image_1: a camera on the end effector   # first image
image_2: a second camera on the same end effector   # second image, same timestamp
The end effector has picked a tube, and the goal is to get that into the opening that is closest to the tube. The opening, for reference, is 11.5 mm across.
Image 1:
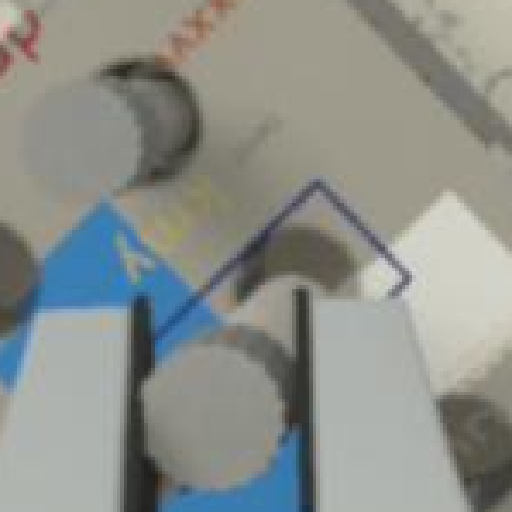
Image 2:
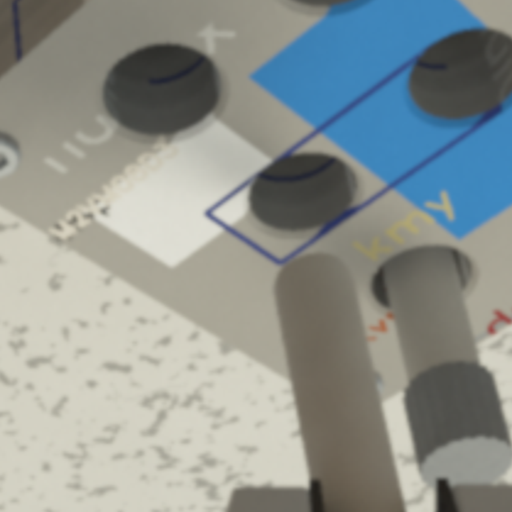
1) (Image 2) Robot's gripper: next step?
It's lined up and straight, so slide it straight in.
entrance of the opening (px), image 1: (297, 292)
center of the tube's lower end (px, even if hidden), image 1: (293, 320)
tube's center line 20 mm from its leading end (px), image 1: (261, 357)
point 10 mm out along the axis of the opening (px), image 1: (284, 307)
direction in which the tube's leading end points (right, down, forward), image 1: [0.14, -0.14, 0.98]
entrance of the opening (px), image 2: (303, 197)
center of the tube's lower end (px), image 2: (311, 277)
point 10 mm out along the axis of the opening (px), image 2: (318, 268)
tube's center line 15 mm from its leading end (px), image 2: (336, 396)
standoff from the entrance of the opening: 11.9 mm
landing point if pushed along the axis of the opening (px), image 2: (294, 191)
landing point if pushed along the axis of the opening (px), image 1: (308, 301)
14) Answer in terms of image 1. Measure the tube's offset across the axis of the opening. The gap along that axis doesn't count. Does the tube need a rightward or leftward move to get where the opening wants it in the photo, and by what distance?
Leftward, 1.0 mm
